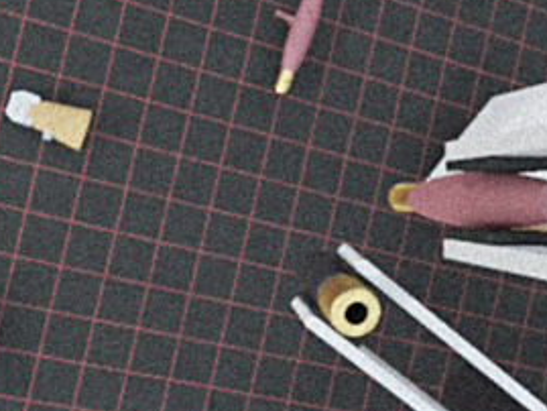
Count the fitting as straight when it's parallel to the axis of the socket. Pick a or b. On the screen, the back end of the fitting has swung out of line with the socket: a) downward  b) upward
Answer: b
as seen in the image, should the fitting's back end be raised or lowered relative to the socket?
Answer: it should be lowered.
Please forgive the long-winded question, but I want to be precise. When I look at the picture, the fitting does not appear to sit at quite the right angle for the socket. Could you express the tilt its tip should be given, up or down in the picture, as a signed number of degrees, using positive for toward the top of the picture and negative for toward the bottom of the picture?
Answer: +12°
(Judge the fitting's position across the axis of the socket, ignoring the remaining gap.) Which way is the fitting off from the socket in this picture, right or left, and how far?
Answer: Right, 7.2 mm
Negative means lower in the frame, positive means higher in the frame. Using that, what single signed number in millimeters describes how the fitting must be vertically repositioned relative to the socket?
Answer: -28.1 mm
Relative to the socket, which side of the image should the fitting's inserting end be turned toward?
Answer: Right
